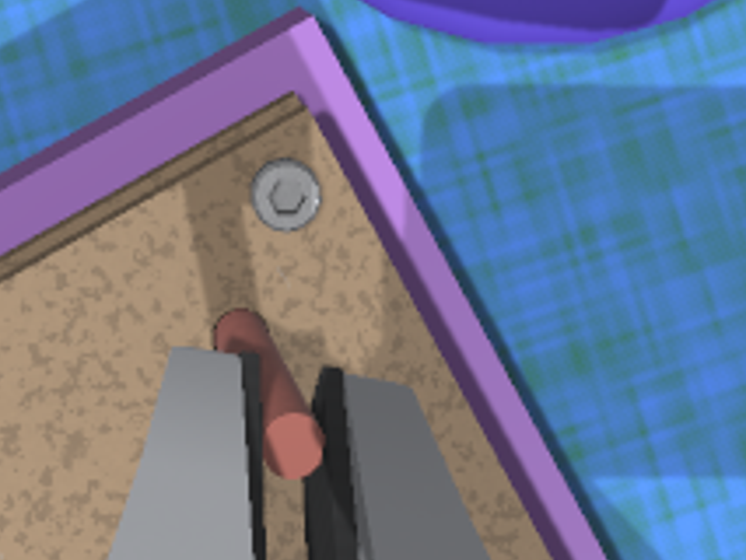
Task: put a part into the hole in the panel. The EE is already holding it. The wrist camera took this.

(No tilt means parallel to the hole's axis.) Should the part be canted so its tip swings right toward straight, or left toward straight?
Right
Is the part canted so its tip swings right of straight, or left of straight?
Left
